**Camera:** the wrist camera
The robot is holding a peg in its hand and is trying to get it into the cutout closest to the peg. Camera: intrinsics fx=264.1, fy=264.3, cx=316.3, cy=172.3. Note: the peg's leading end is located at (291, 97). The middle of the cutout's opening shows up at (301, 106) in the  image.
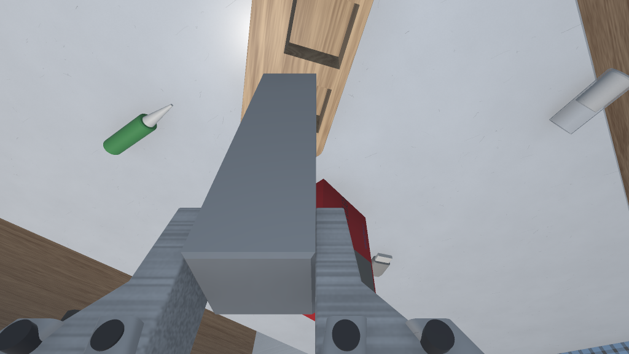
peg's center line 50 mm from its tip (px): (282, 145)

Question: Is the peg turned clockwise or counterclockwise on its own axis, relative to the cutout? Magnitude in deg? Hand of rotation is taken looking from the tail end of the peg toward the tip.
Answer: counterclockwise, 15°

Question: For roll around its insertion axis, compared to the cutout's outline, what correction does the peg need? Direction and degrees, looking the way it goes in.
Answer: Clockwise 15°

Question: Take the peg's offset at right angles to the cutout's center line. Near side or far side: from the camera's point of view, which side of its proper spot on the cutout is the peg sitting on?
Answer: Near side

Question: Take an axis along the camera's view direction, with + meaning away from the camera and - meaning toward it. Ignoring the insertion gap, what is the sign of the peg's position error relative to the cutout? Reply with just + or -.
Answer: -
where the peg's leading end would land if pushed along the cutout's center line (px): (293, 89)

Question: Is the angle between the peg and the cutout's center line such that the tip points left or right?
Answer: left

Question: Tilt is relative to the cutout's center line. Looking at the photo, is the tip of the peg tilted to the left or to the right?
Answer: To the left.
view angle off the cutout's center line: 25°
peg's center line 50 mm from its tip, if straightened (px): (278, 144)
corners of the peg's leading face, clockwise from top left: (265, 74), (314, 74), (314, 118), (271, 118)
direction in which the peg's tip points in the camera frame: [0.00, -0.63, 0.78]
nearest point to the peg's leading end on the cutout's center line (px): (299, 115)
